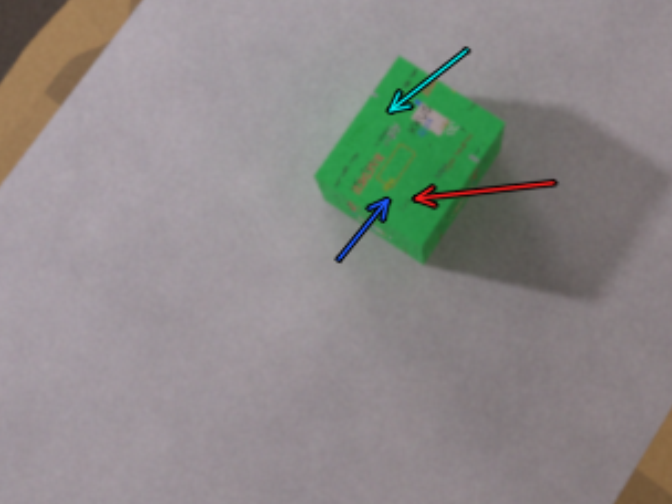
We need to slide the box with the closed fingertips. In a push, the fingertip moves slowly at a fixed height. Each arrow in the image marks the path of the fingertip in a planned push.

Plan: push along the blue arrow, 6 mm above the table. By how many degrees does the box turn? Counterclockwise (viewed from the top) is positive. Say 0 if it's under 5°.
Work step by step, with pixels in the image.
The push goes from (338, 259) to (387, 200).
In the image, it goes mostly up.
The center of mass is at (411, 162). Projected to the push's height, it's at (412, 172).
The push's line passes through the center of mass.
Pushing up, through the center of mass, slides it with almost no turn.
Answer: 0
